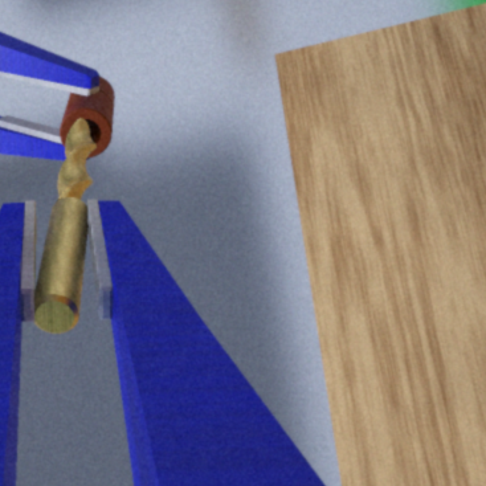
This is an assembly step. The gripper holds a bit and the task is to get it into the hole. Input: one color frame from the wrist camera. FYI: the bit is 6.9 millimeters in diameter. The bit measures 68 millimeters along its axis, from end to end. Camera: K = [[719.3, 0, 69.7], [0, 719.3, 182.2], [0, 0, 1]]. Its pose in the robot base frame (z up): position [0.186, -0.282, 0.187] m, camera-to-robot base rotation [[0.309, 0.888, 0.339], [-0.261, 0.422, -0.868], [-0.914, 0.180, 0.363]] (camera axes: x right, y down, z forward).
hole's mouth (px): (85,133)
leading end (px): (82,132)
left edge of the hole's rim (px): (70,130)
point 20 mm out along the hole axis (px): (80,162)
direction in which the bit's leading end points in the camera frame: [0.07, -0.44, 0.89]
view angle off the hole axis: 19 degrees
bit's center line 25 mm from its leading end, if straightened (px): (75,173)
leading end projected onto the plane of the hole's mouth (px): (86,115)
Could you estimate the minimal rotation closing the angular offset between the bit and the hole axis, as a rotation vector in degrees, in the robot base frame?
[-1, 1, 4]
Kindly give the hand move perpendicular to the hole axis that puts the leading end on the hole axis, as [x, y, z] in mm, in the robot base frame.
[4.4, 0.3, 1.5]
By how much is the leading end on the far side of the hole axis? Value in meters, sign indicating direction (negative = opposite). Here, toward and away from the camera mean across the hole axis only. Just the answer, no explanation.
-0.0046
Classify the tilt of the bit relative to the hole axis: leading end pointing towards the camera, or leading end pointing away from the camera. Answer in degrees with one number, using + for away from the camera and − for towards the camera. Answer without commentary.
-4
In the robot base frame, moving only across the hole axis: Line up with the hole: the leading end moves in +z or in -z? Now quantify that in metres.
0.0015 m +z
